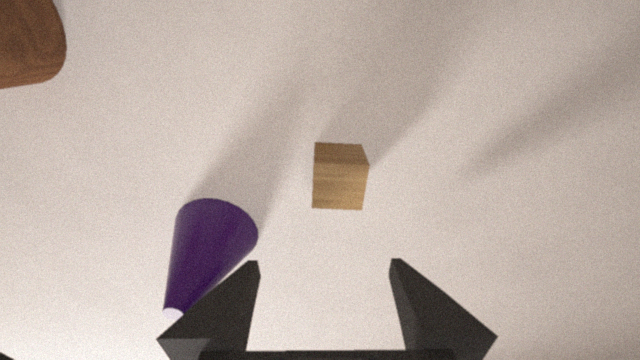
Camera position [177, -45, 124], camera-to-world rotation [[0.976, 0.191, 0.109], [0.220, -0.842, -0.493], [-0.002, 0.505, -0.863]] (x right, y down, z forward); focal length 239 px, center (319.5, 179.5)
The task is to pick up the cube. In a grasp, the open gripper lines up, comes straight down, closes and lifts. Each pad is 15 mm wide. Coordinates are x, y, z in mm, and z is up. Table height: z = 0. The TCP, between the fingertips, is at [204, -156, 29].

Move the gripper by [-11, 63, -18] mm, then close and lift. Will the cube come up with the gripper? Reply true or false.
true

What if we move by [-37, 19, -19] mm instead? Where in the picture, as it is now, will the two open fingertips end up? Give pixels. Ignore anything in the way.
[206, 212] and [333, 210]

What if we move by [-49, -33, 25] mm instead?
[152, 332] and [292, 331]

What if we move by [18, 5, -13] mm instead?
[292, 249] and [414, 248]

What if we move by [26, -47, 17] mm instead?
[288, 345] and [408, 344]
